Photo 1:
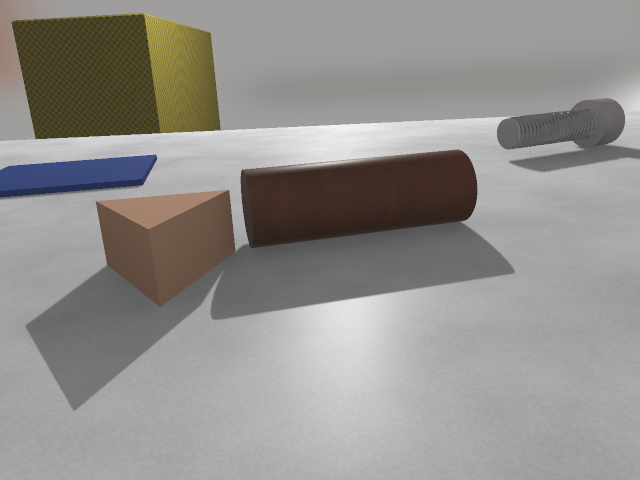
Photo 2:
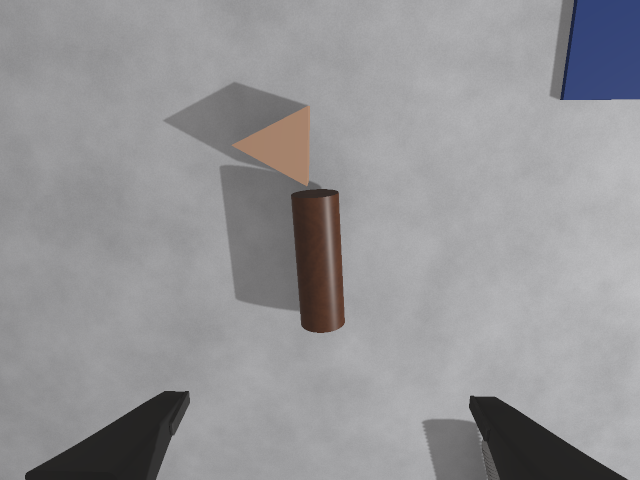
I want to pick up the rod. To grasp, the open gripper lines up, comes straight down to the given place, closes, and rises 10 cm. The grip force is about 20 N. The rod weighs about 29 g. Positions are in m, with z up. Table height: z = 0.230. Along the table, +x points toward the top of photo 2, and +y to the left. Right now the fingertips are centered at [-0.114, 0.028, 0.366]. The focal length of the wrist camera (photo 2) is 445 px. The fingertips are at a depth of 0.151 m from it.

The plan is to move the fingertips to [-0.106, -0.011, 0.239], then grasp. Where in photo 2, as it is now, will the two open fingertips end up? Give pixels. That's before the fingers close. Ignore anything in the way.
[314, 257] and [472, 258]

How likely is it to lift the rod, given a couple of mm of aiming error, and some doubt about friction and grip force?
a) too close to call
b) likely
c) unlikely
c

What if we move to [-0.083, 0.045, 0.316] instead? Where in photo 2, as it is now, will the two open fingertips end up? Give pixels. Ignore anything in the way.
[179, 264] and [400, 267]

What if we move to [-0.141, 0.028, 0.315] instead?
[227, 379] and [430, 383]

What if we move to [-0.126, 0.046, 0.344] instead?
[163, 387] and [402, 391]

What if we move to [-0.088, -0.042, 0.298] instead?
[377, 262] and [582, 264]

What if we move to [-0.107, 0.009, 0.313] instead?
[264, 312] and [477, 315]

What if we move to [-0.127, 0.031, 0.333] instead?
[210, 375] and [436, 379]

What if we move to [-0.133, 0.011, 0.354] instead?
[247, 421] and [500, 426]

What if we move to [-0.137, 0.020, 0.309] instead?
[247, 366] and [446, 369]
